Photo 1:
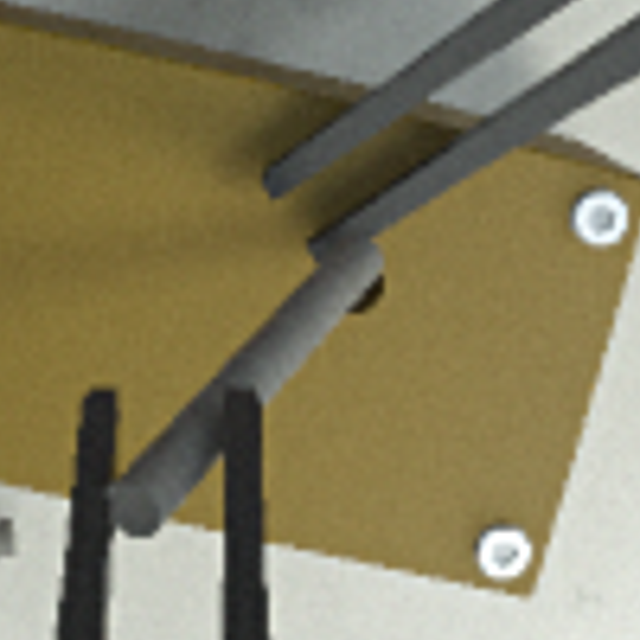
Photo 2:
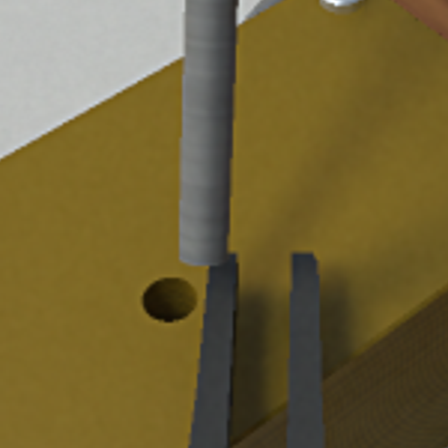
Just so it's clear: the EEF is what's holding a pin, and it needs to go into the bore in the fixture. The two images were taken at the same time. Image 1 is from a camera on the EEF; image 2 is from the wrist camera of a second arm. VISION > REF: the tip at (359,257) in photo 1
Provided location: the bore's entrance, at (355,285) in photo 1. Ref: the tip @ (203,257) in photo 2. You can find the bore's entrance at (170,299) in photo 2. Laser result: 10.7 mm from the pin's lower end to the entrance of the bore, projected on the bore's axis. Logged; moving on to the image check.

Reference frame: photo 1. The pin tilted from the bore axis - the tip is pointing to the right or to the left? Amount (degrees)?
Right, 26 degrees

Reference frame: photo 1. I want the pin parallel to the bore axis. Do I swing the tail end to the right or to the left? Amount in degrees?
Right, 26 degrees

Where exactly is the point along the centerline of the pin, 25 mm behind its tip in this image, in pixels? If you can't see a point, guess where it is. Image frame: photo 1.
(263,364)

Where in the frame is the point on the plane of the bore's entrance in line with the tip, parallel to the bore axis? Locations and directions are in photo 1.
(350,240)

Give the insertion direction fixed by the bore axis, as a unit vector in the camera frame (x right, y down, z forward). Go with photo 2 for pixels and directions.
[-0.02, 0.60, 0.80]

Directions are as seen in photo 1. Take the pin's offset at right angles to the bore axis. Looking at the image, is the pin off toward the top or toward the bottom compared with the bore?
It's off toward the top of the image.

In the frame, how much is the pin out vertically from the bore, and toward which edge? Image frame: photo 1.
5 mm, toward the top edge

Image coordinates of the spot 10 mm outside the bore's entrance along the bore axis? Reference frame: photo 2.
(163,243)

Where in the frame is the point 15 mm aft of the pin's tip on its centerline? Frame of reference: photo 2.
(207,120)

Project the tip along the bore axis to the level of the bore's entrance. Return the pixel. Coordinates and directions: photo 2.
(208,316)

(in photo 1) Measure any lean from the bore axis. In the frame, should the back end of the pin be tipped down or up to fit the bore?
up

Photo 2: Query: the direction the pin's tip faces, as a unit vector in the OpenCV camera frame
[-0.07, 0.92, 0.39]

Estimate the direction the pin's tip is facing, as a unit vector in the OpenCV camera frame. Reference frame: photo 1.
[0.40, -0.48, 0.78]

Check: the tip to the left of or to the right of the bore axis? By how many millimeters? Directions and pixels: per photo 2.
Right, 4 mm

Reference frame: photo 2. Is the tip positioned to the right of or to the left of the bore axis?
Right
